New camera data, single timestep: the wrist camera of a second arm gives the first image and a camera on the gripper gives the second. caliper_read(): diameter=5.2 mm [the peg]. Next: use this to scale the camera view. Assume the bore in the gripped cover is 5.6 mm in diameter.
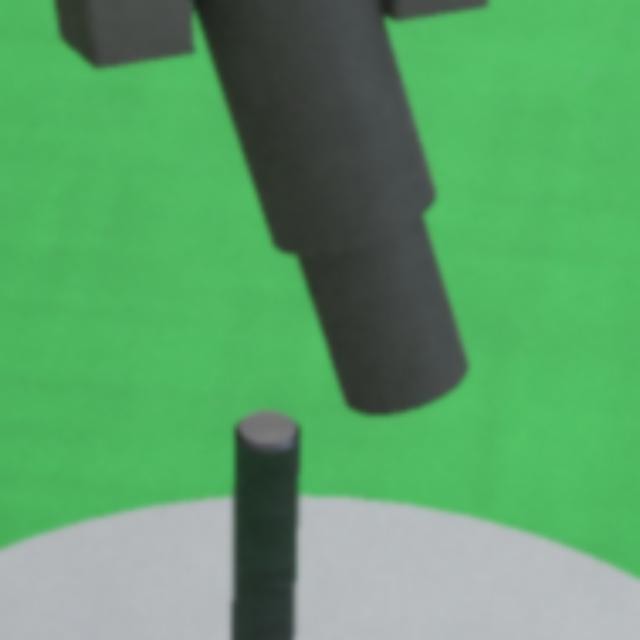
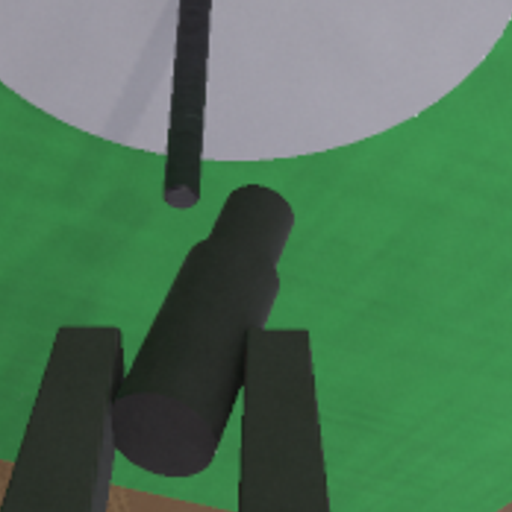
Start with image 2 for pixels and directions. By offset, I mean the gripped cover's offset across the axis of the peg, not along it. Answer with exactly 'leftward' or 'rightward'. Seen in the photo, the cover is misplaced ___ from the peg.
rightward
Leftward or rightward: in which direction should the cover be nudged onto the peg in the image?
Leftward
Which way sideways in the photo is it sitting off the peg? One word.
right
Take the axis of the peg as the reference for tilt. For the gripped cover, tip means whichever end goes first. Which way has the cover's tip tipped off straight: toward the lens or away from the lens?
Away from the lens, by 16°.
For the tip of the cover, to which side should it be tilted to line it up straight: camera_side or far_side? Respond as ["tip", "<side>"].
["tip", "camera_side"]
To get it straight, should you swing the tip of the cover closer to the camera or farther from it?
closer
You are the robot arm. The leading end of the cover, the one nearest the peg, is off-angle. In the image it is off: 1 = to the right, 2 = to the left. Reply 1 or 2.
1
